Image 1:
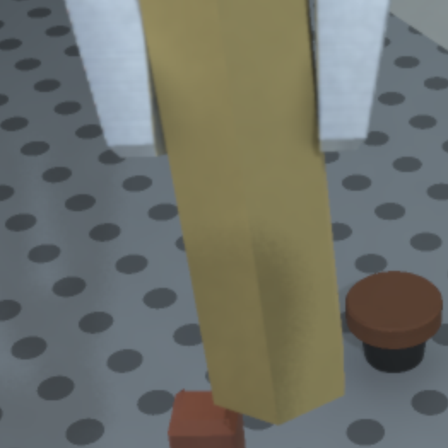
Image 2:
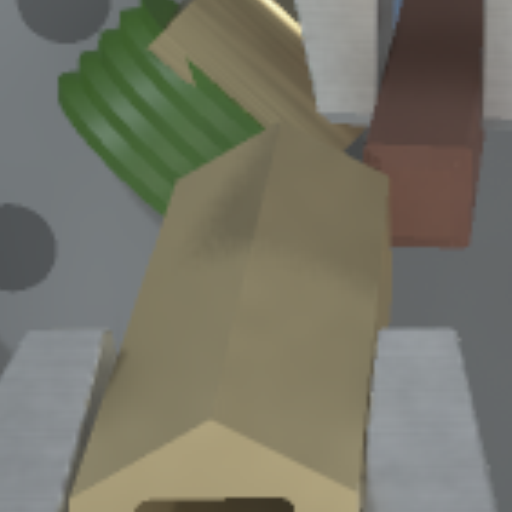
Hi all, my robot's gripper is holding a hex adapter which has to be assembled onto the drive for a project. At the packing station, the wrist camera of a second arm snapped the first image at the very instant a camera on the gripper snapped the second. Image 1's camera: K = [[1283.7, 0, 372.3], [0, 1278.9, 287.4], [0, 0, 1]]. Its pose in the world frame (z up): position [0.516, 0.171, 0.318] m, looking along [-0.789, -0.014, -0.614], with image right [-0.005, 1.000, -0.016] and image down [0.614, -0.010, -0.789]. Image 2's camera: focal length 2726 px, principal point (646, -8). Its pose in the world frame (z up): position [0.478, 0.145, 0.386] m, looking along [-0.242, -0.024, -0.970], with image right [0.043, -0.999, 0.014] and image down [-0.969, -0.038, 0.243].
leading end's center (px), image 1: (280, 377)
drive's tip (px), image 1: (203, 404)
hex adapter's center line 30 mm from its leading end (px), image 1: (241, 97)
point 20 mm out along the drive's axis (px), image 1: (183, 226)
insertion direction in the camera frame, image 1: [0.01, 0.82, 0.57]
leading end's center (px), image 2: (285, 234)
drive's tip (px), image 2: (415, 203)
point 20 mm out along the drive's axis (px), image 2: (387, 345)
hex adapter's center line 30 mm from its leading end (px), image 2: (241, 450)
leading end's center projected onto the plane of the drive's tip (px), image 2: (290, 220)
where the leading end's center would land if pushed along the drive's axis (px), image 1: (281, 395)

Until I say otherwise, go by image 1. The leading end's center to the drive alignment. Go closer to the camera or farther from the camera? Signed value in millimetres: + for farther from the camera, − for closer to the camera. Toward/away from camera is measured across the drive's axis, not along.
-0.3

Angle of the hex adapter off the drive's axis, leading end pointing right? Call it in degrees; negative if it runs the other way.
3

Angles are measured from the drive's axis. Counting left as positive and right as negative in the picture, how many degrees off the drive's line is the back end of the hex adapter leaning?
3°

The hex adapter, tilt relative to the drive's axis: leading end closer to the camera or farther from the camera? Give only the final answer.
farther

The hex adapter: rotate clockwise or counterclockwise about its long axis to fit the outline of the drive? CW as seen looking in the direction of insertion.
clockwise

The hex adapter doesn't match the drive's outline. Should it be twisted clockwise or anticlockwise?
clockwise

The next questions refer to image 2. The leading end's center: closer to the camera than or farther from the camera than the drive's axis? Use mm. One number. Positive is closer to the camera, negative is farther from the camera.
-2.9
